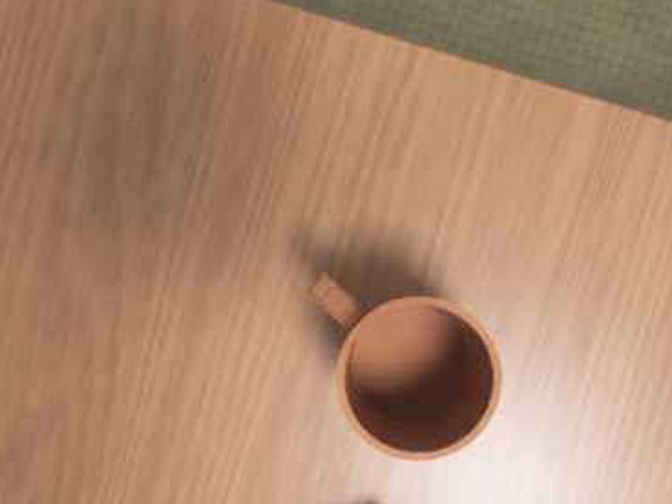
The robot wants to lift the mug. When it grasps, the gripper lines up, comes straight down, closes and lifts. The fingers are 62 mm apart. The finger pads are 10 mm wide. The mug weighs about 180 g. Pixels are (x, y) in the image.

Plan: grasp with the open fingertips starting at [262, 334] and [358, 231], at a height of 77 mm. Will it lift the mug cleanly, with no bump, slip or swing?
No
